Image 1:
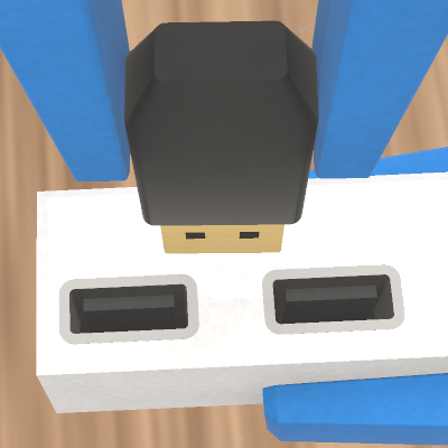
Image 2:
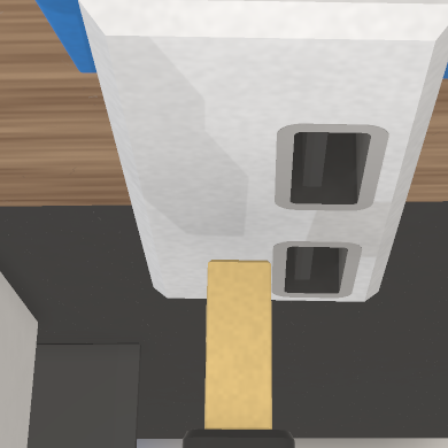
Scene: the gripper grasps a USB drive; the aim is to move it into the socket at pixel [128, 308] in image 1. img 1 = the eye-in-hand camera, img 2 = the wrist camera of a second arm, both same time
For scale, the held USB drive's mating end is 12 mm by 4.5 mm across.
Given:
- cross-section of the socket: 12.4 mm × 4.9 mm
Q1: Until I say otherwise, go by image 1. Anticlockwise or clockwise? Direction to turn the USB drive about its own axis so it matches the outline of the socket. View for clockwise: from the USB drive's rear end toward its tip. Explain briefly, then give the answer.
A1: Across its tip, its midline runs from [164, 233] to [280, 232]
Matched to the socket, that would run from [164, 236] to [280, 230]
So it's rolled about 3° clockwise
Answer: anticlockwise
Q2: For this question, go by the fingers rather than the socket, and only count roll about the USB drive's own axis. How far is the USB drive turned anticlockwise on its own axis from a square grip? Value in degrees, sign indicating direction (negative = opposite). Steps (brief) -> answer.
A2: Across its tip, its midline runs from [164, 233] to [280, 232]
Square in the fingers, that would run from [164, 233] to [280, 232]
So it's rolled about 0°
Answer: 0
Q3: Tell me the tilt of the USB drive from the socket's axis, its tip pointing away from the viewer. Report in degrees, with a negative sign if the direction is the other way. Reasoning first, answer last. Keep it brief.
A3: Tip at [222, 233]
30 mm back along its center line: [221, 105]
If it were straight, that would be at [230, 97]
The difference has a component of 6.9 px toward the viewer
At about 11.26 px/mm, that's 6.9 / 11.26 = 0.6 mm
Its rear end leans asin(0.6 / 30) = 1° that way, so its tip points away from the viewer
Answer: 1
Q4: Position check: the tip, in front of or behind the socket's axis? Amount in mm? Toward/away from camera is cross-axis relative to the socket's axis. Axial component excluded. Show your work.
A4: Image 1: tip at [222, 233], socket at [128, 308]
Image 2: tip at [236, 283], socket at [314, 271]
Let g be the gap along the axis, d the offset away from image 1's camera, and s the offset to the right in image 1
s ≈ 10.2 mm
In image 1 it looks 5.9 mm out along the axis: 0.3 g + 0.94 d - 0.13 s = 5.9
In image 2 it looks 0.9 mm out along the axis: 0.95 g - 0.01 d - 0.32 s = 0.9
Solving: g = 4.4 mm, d = 6.3 mm
Answer: behind, 6.3 mm
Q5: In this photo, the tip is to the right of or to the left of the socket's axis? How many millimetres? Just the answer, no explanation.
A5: right, 10.2 mm
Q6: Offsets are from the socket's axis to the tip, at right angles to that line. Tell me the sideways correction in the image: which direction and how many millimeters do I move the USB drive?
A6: Left, 10.2 mm
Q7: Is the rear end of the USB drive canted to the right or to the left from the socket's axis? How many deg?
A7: left, 1°
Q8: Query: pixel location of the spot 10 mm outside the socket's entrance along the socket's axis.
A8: [122, 278]
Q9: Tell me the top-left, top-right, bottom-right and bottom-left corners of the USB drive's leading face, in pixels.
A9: [164, 213], [279, 212], [281, 253], [164, 254]
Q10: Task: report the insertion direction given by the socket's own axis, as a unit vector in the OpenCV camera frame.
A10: [0.02, 0.37, 0.93]
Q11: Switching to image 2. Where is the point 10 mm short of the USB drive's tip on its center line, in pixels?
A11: [236, 417]
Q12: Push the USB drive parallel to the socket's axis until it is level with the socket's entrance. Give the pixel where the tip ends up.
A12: [238, 227]
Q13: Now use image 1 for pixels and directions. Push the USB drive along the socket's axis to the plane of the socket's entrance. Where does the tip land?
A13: [221, 248]
